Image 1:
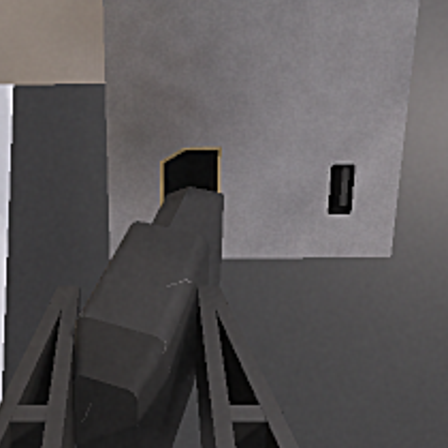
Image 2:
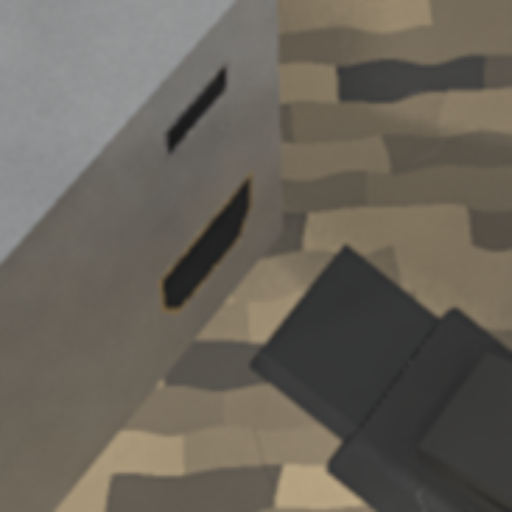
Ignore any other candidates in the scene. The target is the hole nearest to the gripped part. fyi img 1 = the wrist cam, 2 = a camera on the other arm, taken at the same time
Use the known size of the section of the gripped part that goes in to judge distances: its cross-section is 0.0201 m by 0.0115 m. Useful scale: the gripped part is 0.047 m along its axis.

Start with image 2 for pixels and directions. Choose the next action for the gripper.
Tilt the gripped part's tail end 8° toward the top of the picture and 18° toward the viewer, pivoting on its leading end. Shift the gripped part 1.2 mm toward the top of the picture. Then push it straight in.
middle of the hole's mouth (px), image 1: x=190, y=191
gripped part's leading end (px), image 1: x=194, y=230
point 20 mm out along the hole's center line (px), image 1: x=196, y=253
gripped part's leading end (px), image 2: x=291, y=309
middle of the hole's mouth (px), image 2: x=207, y=250
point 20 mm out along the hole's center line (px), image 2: x=329, y=321
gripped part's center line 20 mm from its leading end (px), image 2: x=407, y=401
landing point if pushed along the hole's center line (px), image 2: x=202, y=257
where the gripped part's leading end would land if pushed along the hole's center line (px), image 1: x=189, y=186

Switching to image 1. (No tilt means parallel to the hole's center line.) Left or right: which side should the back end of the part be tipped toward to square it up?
Right

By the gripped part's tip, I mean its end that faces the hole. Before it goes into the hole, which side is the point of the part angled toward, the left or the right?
It's angled toward the right.
